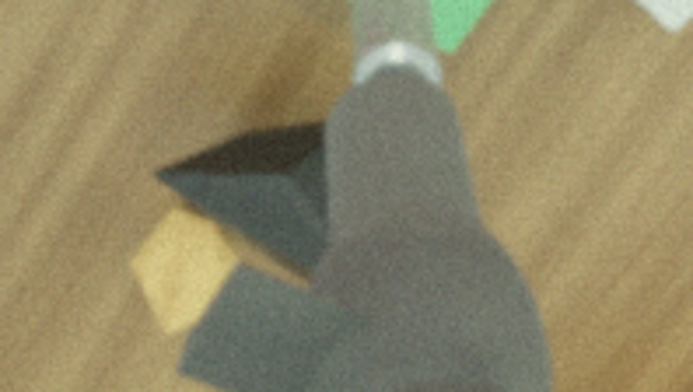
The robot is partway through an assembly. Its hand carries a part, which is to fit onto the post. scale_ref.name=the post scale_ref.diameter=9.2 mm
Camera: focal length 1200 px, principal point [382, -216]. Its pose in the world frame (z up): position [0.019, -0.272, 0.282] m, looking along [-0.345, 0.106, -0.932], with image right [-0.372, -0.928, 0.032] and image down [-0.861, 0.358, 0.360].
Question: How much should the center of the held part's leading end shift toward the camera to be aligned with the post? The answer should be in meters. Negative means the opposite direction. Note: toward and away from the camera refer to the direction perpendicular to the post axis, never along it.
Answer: 0.0003

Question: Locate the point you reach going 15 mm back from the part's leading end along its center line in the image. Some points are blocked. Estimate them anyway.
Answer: [406, 233]

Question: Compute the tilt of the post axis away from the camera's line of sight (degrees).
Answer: 35 degrees

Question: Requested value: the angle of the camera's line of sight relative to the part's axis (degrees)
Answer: 37 degrees

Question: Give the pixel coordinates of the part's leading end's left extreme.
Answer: [326, 134]

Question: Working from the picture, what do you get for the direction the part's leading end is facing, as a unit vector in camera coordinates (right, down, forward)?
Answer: [-0.07, -0.35, 0.93]

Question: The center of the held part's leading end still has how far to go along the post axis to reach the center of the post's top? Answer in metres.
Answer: 0.0061 m

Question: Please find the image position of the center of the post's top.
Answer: [397, 88]

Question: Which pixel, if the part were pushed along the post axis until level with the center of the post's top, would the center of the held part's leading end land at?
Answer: [390, 91]

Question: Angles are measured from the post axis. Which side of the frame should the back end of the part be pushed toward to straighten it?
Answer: Left

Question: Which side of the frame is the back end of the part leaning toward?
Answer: Right

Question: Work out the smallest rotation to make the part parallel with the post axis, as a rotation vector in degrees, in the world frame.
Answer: [-2, 0, 0]

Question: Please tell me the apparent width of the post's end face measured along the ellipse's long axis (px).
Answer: 65 px

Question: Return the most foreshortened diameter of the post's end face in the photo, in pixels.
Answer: 55 px

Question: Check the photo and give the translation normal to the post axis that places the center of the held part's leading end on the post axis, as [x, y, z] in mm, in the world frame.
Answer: [0.0, -0.8, 0.0]

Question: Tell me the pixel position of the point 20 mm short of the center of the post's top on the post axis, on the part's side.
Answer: [407, 223]

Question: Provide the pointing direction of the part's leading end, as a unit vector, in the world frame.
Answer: [0.01, 0.04, -1.00]

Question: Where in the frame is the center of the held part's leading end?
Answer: [393, 127]
